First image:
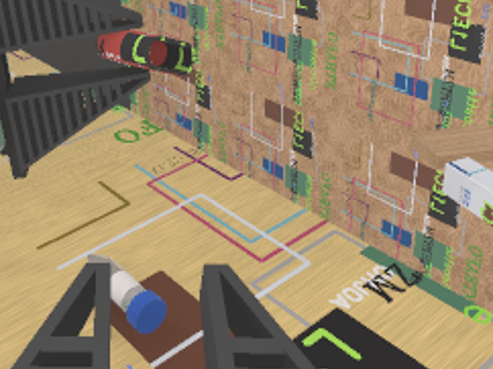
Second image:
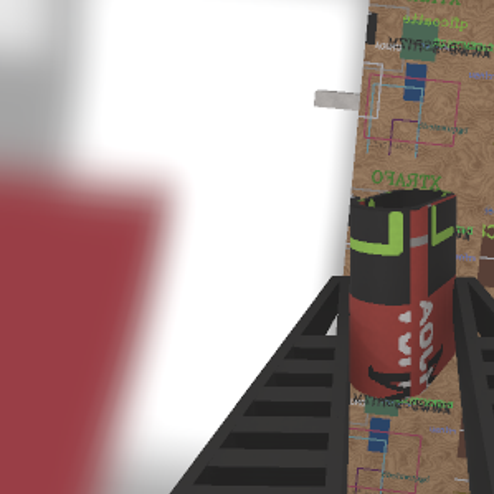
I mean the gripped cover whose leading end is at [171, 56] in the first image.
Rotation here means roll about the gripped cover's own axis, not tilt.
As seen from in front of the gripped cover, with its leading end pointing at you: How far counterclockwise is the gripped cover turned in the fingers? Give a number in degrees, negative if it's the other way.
-27.2
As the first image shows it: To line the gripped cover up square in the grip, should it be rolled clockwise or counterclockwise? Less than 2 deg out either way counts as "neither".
Counterclockwise
